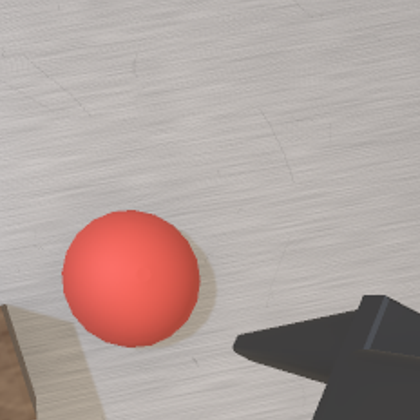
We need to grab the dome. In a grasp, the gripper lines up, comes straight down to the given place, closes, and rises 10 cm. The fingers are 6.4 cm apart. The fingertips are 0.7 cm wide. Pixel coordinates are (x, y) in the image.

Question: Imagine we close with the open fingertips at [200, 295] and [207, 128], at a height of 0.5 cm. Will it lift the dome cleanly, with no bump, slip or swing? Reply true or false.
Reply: false
